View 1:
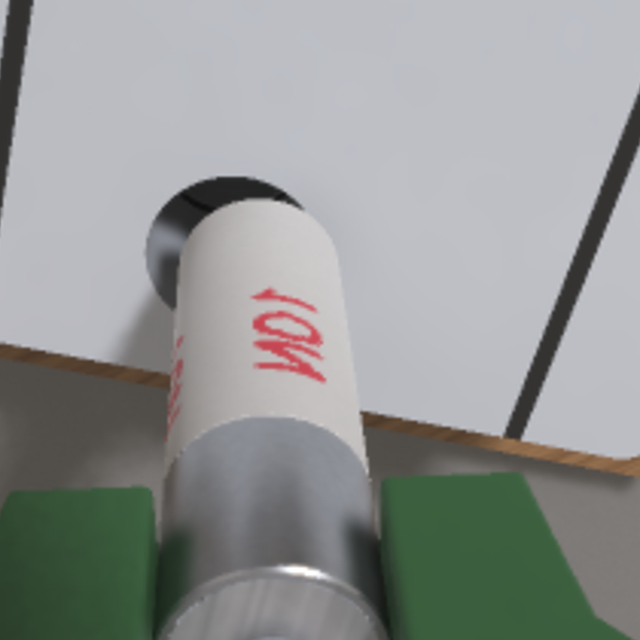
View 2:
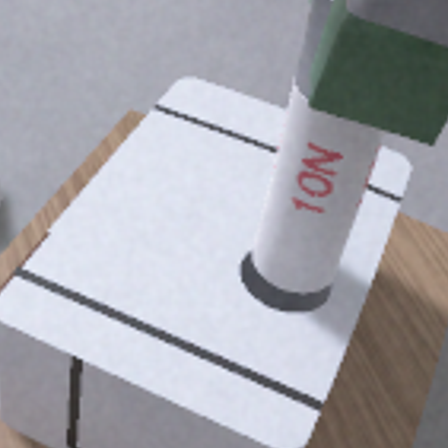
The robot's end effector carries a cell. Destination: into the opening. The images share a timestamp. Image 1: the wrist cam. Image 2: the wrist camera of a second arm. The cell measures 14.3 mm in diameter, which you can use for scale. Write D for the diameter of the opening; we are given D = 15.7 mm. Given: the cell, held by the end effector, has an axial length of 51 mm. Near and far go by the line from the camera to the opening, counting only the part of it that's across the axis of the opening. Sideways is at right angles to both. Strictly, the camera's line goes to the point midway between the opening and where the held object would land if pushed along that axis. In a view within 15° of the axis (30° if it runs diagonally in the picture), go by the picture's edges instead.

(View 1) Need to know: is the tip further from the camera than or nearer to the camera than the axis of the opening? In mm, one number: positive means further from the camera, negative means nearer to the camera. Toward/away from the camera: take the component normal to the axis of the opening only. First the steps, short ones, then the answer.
View 1: tip at (258, 270), opening at (232, 256)
View 2: tip at (293, 262), opening at (286, 276)
Let g be the gap along the axis, d the offset away from view 1's camera, and s the offset to the right in view 1
s ≈ 2.3 mm
In view 1 it looks 1.2 mm out along the axis: 0.45 g + 0.89 d - 0.02 s = 1.2
In view 2 it looks 2.6 mm out along the axis: 0.71 g + 0.09 d + 0.69 s = 2.6
Solving: g = 1.3 mm, d = 0.7 mm
So: 0.7

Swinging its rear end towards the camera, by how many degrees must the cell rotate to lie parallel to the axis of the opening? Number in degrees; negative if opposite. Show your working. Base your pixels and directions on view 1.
If it were straight, the cell would be seen about 28° from end-on
It's seen about 28° from end-on
Its rear end leans 28 - 28 = 0°
So: 0

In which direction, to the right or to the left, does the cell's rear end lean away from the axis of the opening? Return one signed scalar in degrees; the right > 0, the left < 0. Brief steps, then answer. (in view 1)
Tip at (258, 270)
30 mm back along its center line: (265, 465)
If it were straight, that would be at (265, 465)
The difference has a component of 0.0 px to the right
At about 14.09 px/mm, that's 0.0 / 14.09 = 0.0 mm
Its rear end leans asin(0.0 / 30) = 0° that way
So: 0
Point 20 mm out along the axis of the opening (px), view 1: (232, 373)
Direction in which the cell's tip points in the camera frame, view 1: [-0.04, -0.53, 0.85]
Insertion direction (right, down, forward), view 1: [-0.04, -0.53, 0.85]
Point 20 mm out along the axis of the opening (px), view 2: (315, 183)
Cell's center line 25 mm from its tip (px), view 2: (330, 141)
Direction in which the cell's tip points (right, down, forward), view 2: [0.01, 0.65, 0.76]
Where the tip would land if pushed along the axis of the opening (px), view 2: (291, 267)
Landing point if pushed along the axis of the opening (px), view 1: (258, 263)

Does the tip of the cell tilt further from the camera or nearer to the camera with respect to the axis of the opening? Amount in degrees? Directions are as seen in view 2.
0°
